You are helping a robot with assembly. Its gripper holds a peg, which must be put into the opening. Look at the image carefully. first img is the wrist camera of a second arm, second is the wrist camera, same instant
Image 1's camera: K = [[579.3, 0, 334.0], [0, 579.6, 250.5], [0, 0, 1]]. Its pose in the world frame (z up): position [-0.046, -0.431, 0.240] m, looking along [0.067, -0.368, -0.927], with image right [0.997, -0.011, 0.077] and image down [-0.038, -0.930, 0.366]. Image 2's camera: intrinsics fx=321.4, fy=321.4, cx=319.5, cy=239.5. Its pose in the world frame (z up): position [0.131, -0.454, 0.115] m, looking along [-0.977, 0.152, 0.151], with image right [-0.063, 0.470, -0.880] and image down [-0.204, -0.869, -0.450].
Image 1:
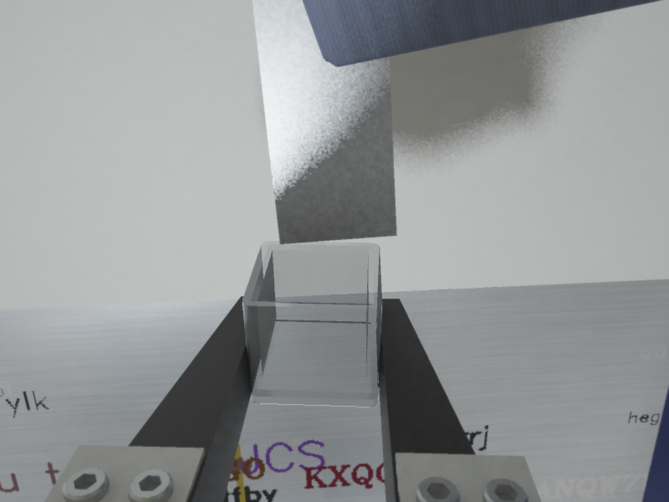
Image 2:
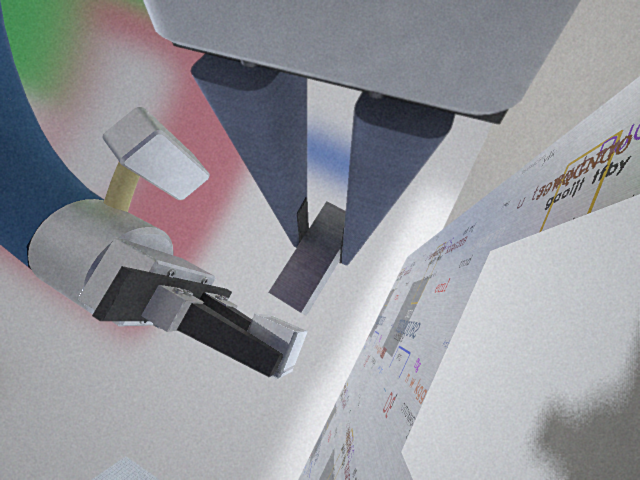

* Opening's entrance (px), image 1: (316, 271)
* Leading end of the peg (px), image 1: (337, 223)
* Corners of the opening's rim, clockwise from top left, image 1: (272, 246), (368, 248), (368, 301), (256, 298)
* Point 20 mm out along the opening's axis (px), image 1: (314, 172)
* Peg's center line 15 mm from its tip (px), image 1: (331, 141)
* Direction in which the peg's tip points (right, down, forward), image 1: [0.08, 0.94, 0.32]
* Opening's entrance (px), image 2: (282, 322)
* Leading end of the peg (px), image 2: (288, 304)
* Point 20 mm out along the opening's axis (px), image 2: (296, 287)
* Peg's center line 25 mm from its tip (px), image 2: (313, 264)
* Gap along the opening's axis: 10.0 mm
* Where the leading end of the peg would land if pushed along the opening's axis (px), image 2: (280, 323)
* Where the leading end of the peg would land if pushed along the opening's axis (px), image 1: (337, 270)
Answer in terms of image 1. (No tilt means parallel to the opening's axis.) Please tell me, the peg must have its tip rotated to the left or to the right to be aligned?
To the left.
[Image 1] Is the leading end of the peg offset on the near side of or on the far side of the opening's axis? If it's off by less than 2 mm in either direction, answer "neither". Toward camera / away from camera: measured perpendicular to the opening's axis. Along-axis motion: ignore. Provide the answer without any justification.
neither
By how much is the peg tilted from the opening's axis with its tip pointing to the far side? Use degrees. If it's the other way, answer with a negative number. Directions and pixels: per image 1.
-9
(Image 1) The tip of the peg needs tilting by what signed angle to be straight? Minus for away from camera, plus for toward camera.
-9°
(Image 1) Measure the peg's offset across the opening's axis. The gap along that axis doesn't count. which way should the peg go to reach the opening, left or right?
left
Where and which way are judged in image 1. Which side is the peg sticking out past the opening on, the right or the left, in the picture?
right
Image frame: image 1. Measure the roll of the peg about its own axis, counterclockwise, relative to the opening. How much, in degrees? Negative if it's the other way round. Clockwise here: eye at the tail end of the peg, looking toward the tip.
3
